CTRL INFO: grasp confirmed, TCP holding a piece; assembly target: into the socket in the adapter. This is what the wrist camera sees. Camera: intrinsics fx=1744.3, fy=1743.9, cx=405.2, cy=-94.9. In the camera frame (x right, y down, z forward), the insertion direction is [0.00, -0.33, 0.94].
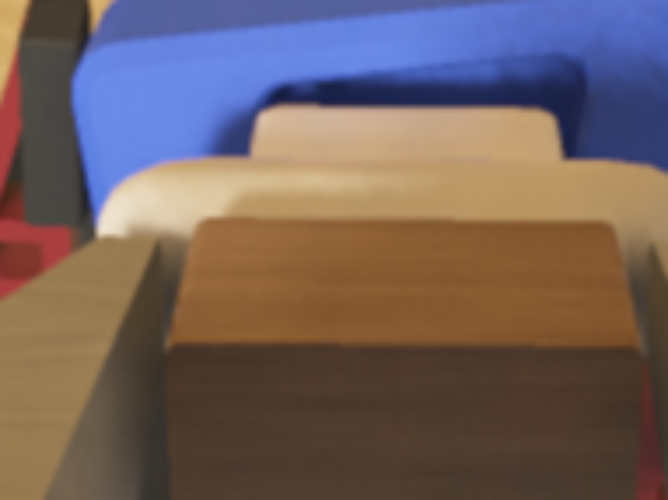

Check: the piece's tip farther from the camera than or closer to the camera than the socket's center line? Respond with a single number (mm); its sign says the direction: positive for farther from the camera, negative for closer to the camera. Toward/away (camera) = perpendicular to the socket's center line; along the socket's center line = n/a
0.0
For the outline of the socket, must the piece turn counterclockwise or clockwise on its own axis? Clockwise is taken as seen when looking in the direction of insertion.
counterclockwise
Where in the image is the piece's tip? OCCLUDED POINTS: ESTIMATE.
(406,158)
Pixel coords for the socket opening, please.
(429,143)
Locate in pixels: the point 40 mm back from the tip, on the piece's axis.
(404,407)
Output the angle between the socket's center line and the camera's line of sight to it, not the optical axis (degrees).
27°
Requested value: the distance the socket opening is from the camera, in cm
17.3 cm
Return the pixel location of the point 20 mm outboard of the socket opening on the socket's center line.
(431,247)
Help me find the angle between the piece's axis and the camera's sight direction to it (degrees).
28°
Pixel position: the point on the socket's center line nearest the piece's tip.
(430,158)
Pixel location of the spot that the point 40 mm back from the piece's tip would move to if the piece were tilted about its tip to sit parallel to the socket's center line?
(404,407)
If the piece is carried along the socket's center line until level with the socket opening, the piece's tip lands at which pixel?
(406,142)
